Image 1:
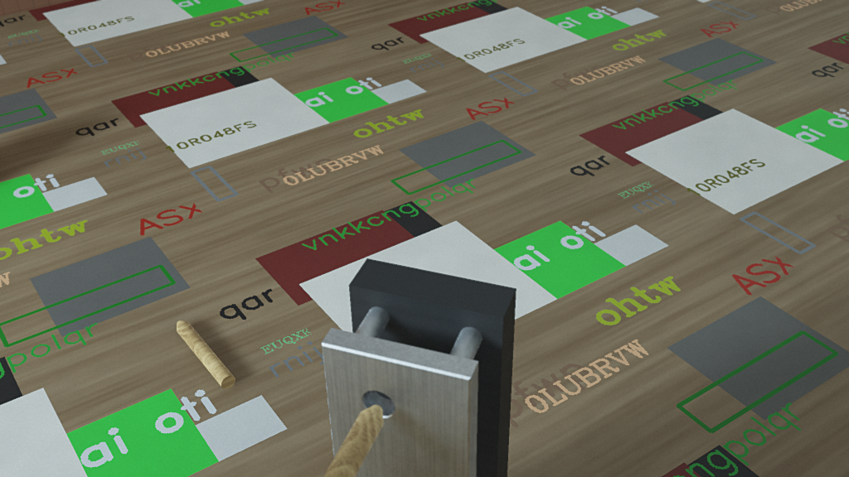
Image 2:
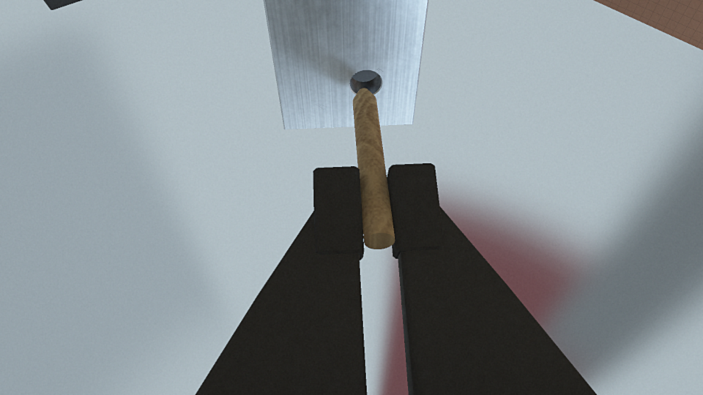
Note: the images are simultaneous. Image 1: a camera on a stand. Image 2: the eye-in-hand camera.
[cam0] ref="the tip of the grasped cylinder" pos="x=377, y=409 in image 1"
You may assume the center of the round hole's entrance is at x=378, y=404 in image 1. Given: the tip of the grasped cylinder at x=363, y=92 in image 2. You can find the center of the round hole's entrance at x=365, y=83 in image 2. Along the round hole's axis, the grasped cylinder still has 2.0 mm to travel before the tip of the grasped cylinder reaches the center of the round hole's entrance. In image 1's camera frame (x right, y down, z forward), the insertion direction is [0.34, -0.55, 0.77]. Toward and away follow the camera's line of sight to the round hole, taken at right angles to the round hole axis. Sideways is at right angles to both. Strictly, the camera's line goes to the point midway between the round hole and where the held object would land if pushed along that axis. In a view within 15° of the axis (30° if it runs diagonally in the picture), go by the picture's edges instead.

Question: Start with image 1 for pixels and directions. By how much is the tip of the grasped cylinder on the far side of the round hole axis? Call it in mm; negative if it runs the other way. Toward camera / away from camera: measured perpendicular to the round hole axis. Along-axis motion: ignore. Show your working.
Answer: Image 1: tip at x=377, y=409, round hole at x=378, y=404
Image 2: tip at x=363, y=92, round hole at x=365, y=83
Let g be the gap along the axis, d the offset away from image 1's camera, and s the offset to the right in image 1
s ≈ 0.3 mm
In image 1 it looks 1.0 mm out along the axis: 0.77 g + 0.64 d = 1.0
In image 2 it looks 1.8 mm out along the axis: 0.62 g - 0.69 d - 0.37 s = 1.8
Solving: g = 2.1 mm, d = -0.9 mm
Answer: -0.9
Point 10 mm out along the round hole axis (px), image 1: x=360, y=437
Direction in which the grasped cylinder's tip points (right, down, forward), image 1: [0.34, -0.54, 0.77]
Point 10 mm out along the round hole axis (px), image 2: x=368, y=112
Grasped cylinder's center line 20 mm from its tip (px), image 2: x=370, y=156
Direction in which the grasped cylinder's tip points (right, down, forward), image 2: [-0.05, -0.78, 0.62]
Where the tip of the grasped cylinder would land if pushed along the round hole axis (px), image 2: x=363, y=86
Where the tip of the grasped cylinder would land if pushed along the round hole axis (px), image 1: x=380, y=402
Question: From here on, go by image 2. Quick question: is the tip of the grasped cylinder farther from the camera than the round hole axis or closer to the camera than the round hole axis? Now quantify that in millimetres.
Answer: 0.7 mm farther
